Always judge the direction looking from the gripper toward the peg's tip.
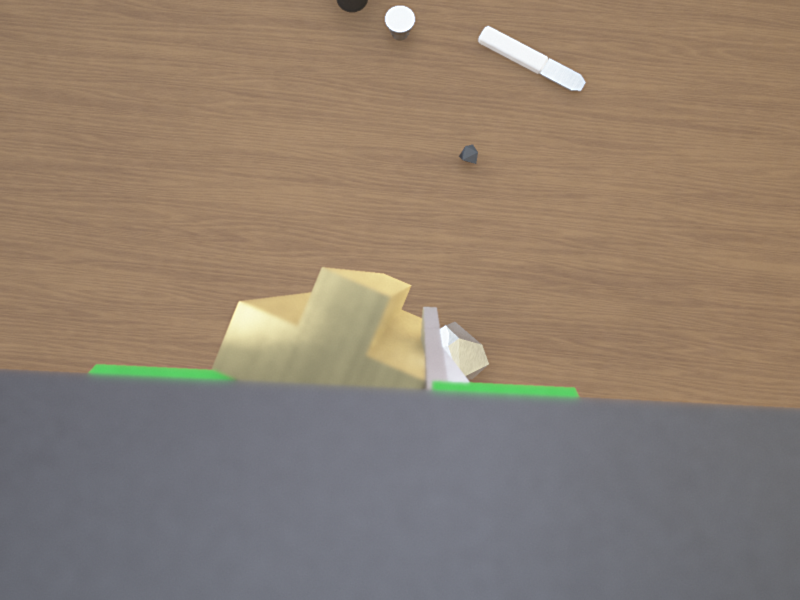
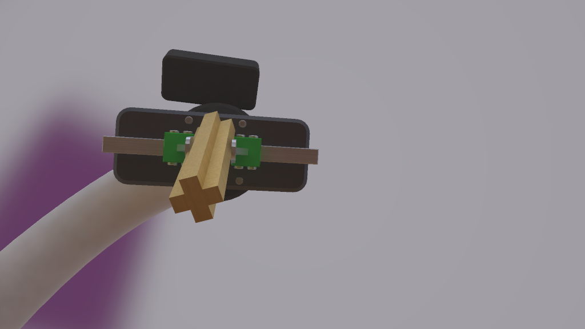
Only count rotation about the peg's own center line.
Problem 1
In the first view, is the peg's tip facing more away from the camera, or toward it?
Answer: Away
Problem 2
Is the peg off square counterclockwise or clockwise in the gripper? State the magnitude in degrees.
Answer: 20 deg clockwise
